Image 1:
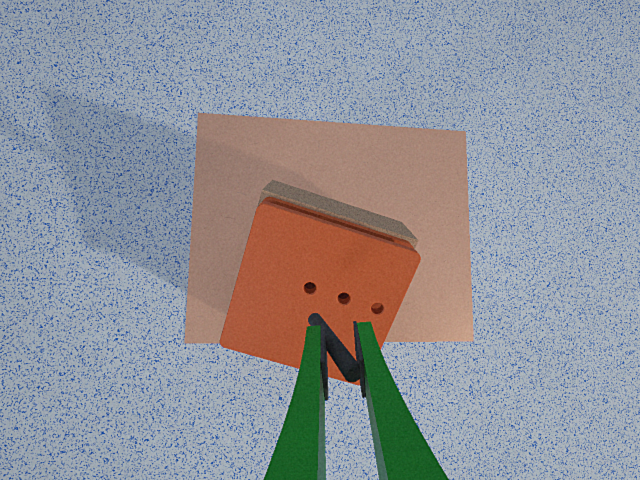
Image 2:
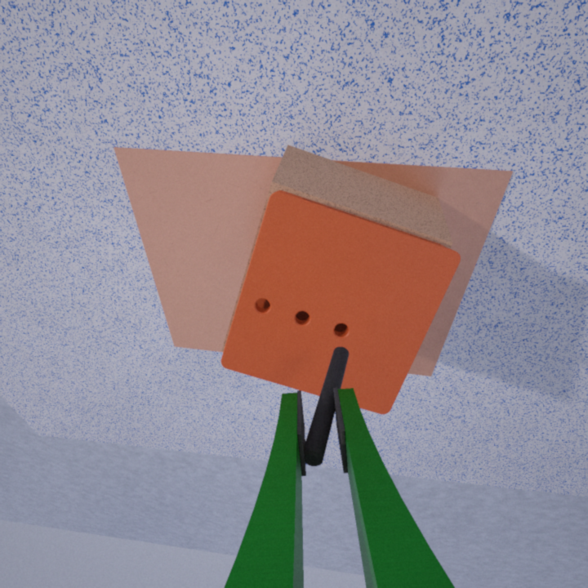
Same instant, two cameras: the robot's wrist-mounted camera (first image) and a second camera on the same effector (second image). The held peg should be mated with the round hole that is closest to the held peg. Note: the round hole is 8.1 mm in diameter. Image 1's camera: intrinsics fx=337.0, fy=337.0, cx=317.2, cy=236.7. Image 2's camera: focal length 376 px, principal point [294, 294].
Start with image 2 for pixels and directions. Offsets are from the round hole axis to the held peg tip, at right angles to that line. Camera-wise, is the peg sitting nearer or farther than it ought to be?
nearer
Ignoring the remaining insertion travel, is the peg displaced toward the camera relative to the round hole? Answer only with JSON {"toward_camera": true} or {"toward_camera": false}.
{"toward_camera": true}
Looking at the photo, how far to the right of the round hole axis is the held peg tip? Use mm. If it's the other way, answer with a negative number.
-2.7
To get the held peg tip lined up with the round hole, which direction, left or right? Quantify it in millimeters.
Right, 2.7 mm
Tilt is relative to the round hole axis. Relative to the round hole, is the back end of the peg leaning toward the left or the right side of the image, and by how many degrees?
Toward the left side, 18 degrees
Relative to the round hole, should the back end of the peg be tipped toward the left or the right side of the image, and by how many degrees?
Toward the right side, 18 degrees
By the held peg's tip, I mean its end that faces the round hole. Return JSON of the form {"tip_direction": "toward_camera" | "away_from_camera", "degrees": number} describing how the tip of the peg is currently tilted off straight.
{"tip_direction": "toward_camera", "degrees": 7}
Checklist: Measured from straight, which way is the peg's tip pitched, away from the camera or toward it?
The tip is pitched 7° toward the camera.
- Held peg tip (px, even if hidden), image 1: [314, 318]
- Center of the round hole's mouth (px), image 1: [309, 288]
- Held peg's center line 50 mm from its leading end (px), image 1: [343, 360]
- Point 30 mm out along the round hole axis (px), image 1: [307, 312]
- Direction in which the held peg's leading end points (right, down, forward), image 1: [-0.25, -0.10, 0.96]
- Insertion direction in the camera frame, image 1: [0.01, -0.29, 0.96]
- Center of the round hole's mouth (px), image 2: [341, 330]
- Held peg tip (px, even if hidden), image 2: [341, 351]
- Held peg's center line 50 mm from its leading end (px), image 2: [318, 433]
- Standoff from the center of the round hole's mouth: 32.3 mm
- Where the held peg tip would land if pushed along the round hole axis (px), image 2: [335, 326]
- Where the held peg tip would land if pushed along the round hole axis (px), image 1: [315, 292]
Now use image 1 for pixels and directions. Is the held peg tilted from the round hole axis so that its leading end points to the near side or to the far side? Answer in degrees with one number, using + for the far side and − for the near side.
12
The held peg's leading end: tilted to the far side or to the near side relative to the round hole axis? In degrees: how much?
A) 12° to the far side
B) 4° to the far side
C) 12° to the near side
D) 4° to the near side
A
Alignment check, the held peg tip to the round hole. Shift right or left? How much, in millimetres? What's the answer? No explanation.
Left, 3.7 mm
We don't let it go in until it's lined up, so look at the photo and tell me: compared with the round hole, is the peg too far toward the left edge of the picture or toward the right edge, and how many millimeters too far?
Toward the right edge, 3.7 mm
